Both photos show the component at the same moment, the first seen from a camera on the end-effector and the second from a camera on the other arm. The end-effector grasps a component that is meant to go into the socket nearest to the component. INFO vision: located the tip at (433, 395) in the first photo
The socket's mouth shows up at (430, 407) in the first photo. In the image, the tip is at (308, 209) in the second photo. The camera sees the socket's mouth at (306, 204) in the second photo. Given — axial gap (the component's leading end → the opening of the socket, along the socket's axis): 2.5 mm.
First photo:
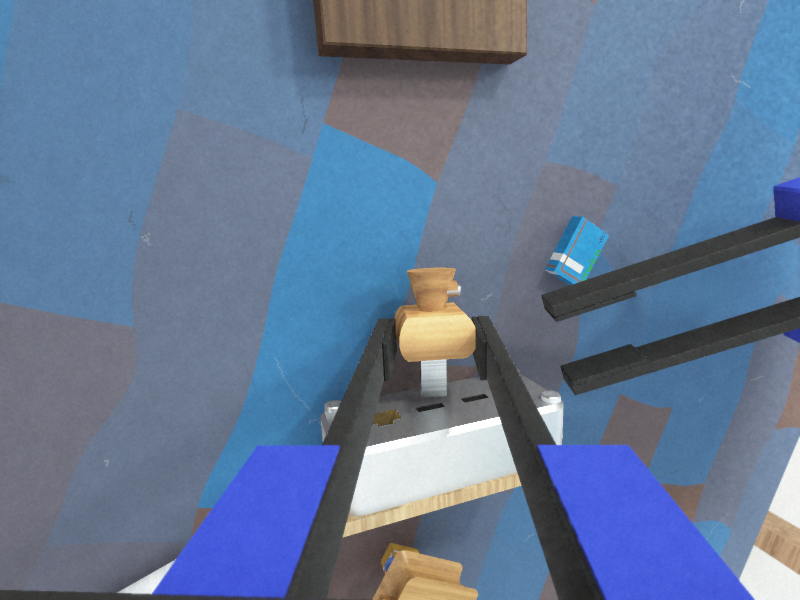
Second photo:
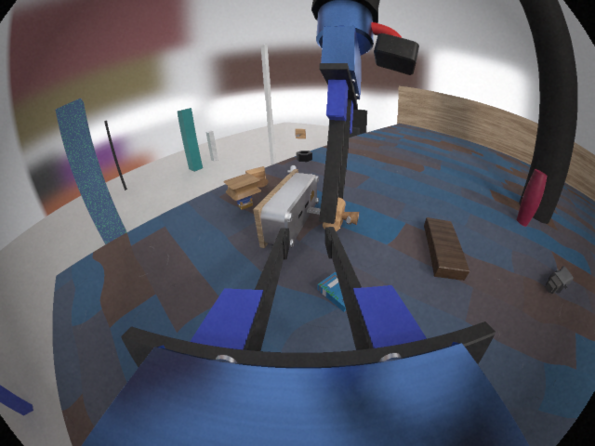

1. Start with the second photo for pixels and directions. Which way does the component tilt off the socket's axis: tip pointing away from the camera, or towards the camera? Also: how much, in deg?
0°

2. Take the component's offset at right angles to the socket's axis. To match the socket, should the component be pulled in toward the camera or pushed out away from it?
Pushed out

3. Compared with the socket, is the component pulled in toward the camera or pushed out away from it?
Pulled in

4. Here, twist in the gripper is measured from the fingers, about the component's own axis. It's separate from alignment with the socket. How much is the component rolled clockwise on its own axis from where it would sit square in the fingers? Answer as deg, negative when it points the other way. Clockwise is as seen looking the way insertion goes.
-9

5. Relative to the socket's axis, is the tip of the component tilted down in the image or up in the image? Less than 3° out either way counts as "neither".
neither

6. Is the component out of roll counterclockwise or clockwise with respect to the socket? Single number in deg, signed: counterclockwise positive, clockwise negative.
-14

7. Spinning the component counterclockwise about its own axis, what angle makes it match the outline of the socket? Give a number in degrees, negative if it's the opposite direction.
14
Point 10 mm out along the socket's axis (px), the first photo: (429, 381)
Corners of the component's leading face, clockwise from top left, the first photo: (421, 394), (445, 393), (446, 396), (422, 397)
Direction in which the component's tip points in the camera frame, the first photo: [0.04, 0.98, 0.21]
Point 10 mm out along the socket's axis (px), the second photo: (316, 205)
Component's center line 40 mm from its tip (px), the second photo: (350, 216)
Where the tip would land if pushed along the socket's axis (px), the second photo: (305, 209)
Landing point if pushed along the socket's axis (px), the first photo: (434, 401)

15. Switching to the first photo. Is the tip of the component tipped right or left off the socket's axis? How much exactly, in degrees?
0°
